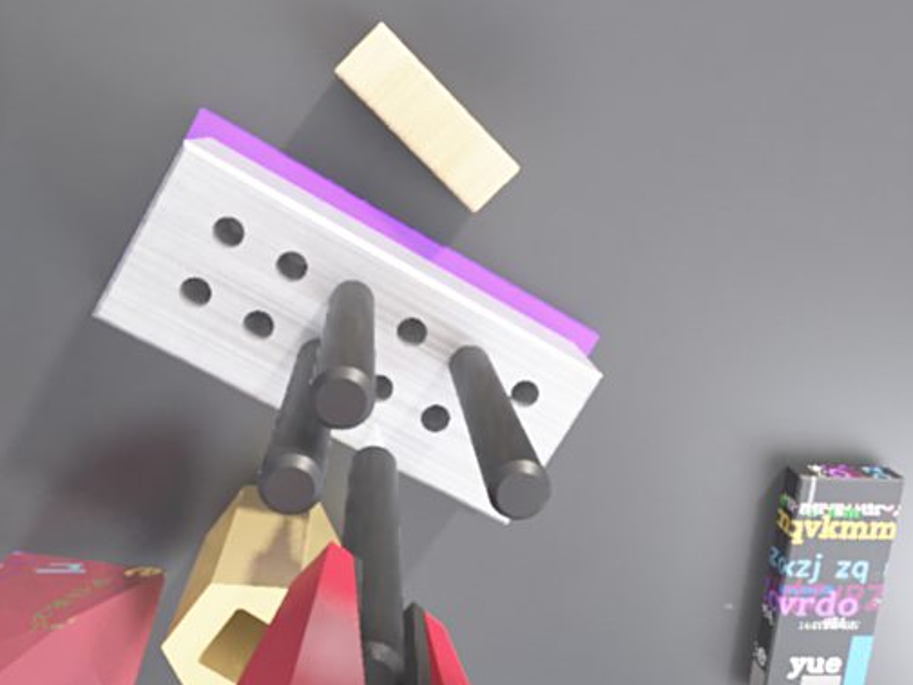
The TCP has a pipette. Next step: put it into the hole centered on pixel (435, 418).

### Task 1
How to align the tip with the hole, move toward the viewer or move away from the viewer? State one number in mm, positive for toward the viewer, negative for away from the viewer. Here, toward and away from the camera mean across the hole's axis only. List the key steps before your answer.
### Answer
Tip at (374, 426), hole at (435, 418)
Gap along the axis ≈ 0.2 mm
Pushed straight in, it lands at (374, 426)
Its miss has a component of 0.0 px away from the viewer
Scale that way ≈ 5.19 px/mm
Offset = 0.0 / 5.19 = 0.0 mm
Answer: 0.0
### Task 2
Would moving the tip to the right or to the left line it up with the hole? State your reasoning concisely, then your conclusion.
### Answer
Tip at (374, 426), hole at (435, 418)
Gap along the axis ≈ 0.2 mm
Pushed straight in, it lands at (374, 426)
Its miss has a component of 61.5 px to the left
Scale that way ≈ 5.54 px/mm
Offset = 61.5 / 5.54 = 11.1 mm
Answer: right
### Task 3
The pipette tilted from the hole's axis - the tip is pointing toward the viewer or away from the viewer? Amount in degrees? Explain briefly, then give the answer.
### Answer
Tip at (374, 426)
50 mm back along its center line: (369, 592)
If it were straight, that would be at (375, 595)
The difference has a component of 3.4 px toward the viewer
At about 7.68 px/mm, that's 3.4 / 7.68 = 0.4 mm
Its back end leans asin(0.4 / 50) = 0° that way
Answer: 0 deg
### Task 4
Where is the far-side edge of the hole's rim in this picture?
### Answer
(437, 432)
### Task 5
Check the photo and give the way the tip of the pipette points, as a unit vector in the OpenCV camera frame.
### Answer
[-0.07, -0.20, 0.98]
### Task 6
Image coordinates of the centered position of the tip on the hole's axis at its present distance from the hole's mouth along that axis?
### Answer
(435, 419)
